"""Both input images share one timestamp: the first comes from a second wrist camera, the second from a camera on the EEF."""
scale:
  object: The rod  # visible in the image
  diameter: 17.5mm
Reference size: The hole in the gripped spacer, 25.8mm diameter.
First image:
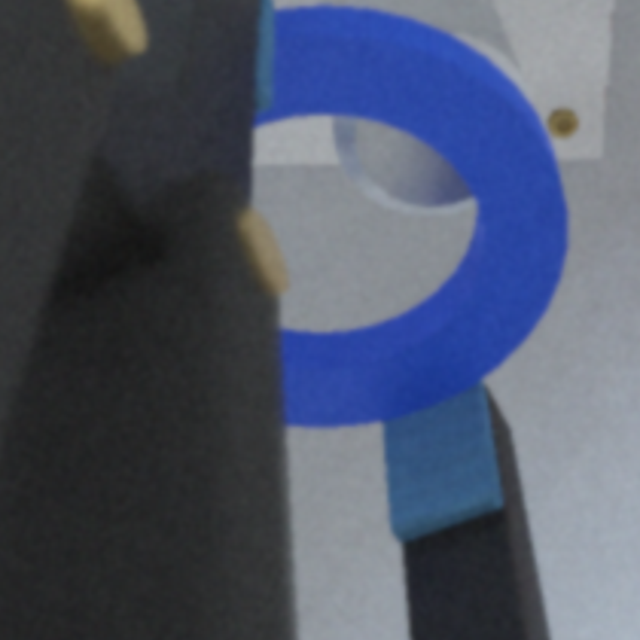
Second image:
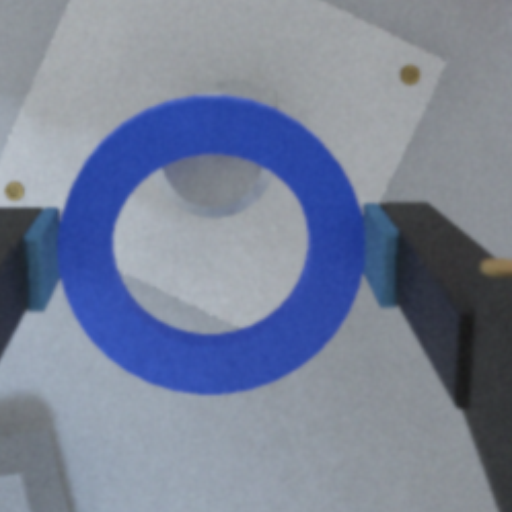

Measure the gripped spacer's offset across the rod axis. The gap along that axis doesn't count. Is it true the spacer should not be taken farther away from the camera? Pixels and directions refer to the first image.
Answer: Yes

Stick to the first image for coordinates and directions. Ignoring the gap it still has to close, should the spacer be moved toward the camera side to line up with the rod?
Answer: Yes

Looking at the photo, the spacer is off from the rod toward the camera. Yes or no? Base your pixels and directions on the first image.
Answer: No

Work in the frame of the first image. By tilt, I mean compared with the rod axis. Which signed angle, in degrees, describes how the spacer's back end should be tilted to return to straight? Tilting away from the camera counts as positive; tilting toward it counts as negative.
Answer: -7.3°

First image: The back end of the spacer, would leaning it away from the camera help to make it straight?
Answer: No

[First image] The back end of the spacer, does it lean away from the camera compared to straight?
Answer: Yes

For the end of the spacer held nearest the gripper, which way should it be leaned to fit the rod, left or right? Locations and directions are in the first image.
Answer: right

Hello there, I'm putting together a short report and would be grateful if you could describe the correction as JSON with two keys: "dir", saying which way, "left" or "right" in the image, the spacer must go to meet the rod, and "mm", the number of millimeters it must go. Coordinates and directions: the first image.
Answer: {"dir": "right", "mm": 11}
